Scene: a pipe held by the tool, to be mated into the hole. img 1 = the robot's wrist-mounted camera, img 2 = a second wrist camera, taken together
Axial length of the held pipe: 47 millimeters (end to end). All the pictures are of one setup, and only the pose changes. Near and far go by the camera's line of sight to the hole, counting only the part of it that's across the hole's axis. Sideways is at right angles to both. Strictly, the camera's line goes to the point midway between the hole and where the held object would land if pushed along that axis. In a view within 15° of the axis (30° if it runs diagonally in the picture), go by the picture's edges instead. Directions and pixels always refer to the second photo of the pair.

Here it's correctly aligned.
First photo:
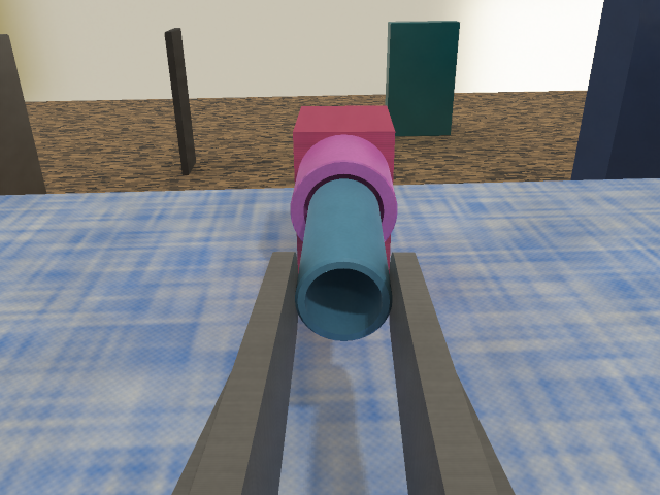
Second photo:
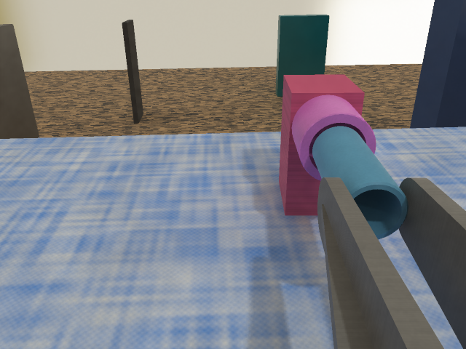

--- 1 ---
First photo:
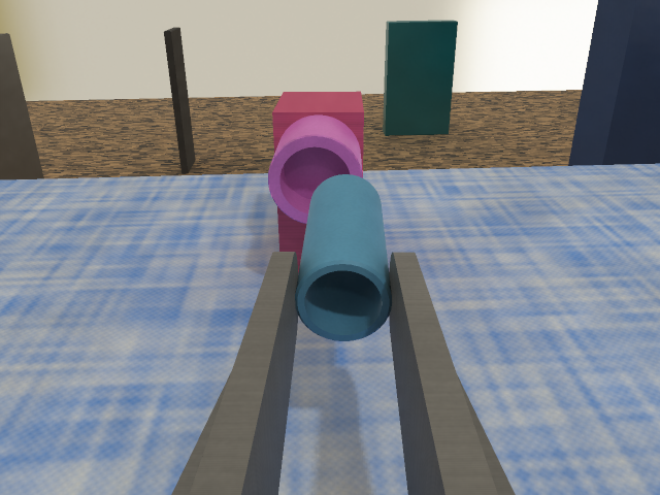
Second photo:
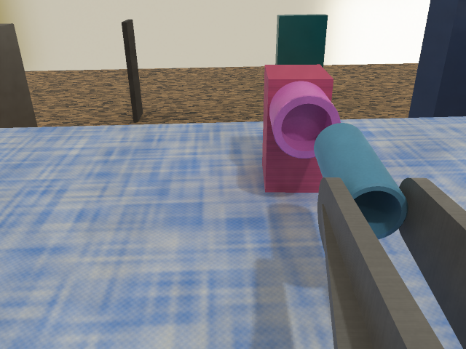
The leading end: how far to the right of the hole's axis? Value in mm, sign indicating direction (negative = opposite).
8.3
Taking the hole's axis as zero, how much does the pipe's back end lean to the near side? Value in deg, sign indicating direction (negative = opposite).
-2
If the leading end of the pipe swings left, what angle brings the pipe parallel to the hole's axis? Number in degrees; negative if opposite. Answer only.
2
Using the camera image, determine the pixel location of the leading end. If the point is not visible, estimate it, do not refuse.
(339, 146)
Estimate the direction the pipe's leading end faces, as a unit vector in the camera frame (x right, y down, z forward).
[0.04, -0.46, 0.89]

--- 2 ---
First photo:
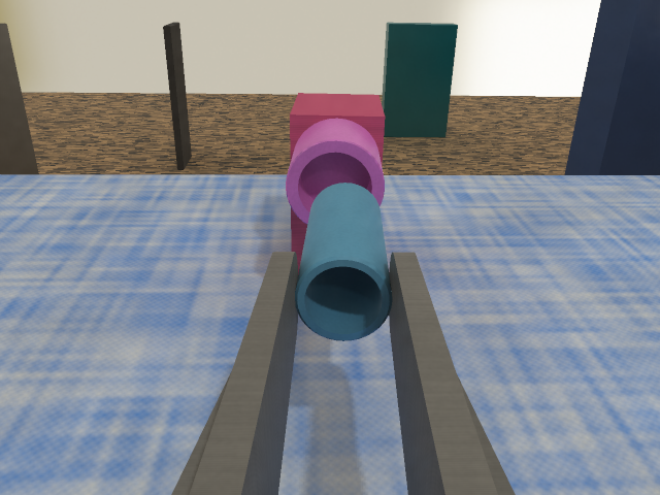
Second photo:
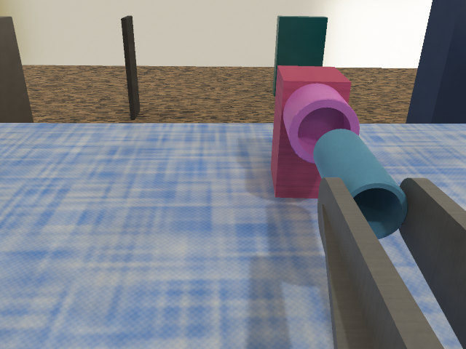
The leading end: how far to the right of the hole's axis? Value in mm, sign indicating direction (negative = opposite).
1.1
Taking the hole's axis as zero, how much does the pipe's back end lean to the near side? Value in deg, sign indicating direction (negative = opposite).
2
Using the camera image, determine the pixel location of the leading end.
(338, 152)
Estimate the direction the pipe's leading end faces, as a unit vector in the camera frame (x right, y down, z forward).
[0.04, -0.40, 0.92]

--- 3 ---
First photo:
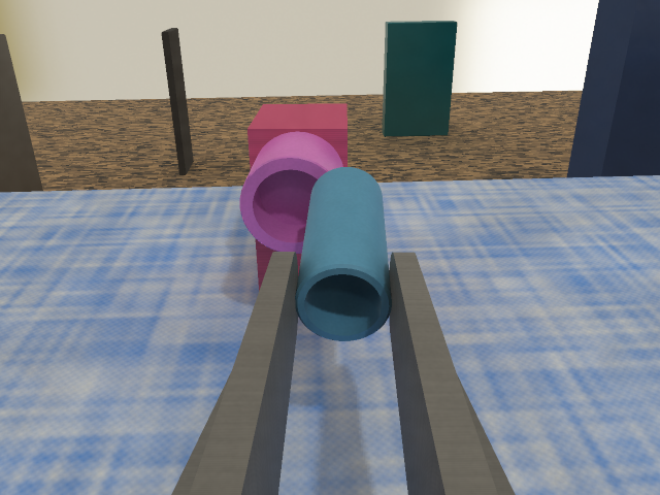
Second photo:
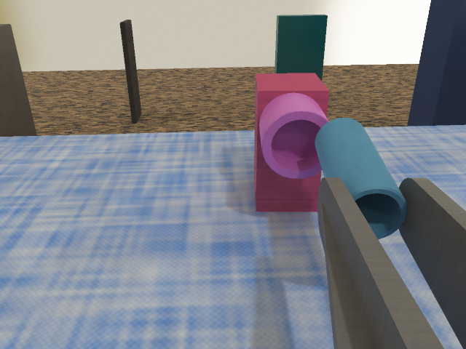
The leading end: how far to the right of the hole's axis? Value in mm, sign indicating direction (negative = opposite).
15.2
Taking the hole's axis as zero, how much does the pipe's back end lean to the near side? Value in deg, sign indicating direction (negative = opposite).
-5
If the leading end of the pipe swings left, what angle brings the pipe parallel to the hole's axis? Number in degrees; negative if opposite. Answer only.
4
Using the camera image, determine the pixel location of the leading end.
(340, 141)
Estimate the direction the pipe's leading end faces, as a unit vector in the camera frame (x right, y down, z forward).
[0.05, -0.51, 0.86]

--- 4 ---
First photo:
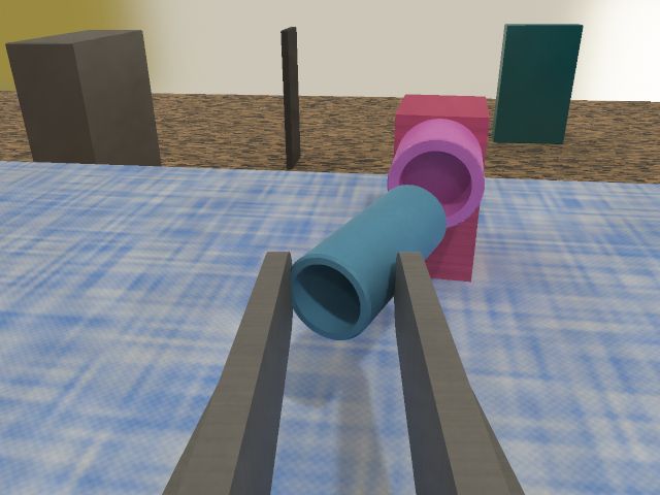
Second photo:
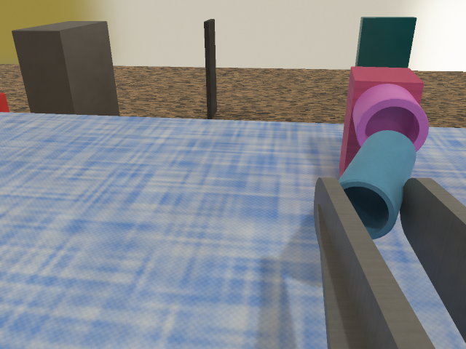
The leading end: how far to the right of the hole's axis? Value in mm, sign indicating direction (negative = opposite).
-4.7
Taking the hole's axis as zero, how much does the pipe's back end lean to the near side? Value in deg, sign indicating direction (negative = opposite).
8
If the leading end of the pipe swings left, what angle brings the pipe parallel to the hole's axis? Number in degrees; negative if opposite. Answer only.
15
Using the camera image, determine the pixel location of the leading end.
(387, 155)
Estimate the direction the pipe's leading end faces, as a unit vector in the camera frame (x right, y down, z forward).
[0.49, -0.37, 0.79]

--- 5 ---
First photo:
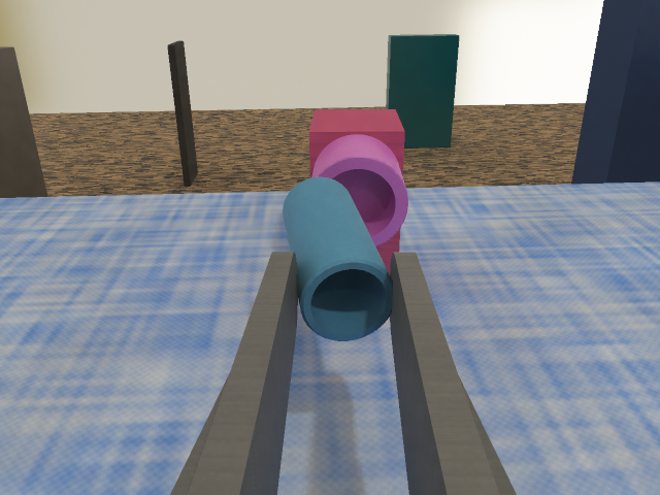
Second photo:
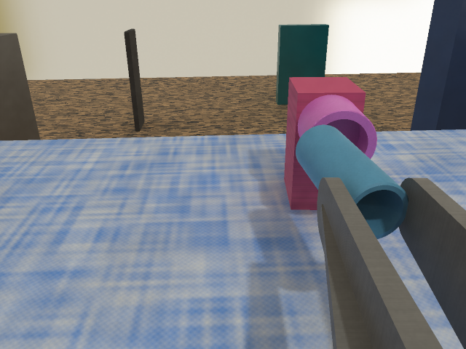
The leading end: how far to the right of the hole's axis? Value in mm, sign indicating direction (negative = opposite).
-7.9
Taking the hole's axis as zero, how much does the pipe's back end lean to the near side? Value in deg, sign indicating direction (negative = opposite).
-7
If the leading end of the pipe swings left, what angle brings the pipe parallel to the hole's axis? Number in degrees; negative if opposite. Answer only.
-7
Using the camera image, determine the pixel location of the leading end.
(320, 148)
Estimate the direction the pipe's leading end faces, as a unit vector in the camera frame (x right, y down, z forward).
[-0.14, -0.44, 0.89]
